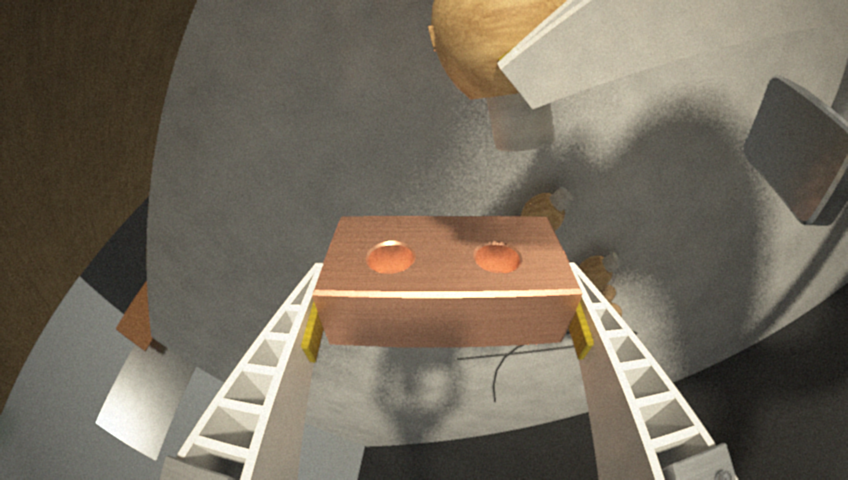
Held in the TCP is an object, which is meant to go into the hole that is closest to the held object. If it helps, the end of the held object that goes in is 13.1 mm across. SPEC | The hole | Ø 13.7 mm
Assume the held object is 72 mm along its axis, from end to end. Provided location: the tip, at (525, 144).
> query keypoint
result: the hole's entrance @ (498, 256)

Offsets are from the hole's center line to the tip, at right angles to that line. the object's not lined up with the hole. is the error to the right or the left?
to the right
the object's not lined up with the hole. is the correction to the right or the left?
to the left
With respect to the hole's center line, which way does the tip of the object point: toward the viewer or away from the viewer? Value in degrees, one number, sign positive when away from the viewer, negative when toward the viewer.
-8
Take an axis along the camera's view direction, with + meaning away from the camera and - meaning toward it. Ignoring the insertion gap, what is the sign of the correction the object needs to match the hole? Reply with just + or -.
+
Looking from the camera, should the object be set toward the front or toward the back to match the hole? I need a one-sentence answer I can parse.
It should be set toward the back.
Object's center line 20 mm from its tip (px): (508, 51)
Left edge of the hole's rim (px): (475, 252)
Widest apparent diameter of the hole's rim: 45 px
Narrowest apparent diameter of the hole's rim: 28 px
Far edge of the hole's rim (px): (500, 243)
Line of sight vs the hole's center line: 51°
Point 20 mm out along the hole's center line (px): (506, 198)
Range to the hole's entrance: 10.1 cm
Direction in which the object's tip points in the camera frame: [0.22, 0.88, 0.42]
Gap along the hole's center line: 39.4 mm
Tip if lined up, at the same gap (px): (514, 128)
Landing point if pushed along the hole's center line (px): (503, 281)
